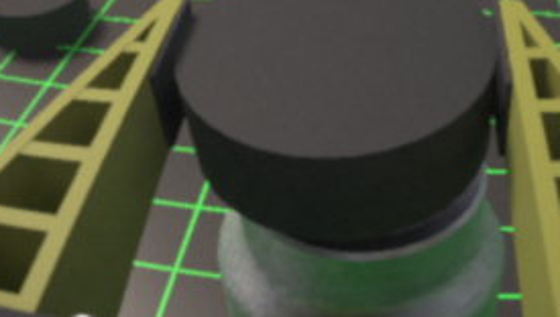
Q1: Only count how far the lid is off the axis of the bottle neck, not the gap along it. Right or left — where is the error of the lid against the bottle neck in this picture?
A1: Left
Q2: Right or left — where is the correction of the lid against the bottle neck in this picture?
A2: Right
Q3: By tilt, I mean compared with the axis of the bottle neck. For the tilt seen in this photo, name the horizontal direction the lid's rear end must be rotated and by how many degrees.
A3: Right, 3°
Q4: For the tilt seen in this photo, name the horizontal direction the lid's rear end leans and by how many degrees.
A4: Left, 3°
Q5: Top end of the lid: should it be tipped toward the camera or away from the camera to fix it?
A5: away
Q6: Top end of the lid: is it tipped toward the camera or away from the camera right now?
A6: toward
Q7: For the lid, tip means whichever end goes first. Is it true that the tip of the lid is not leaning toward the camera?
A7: Yes
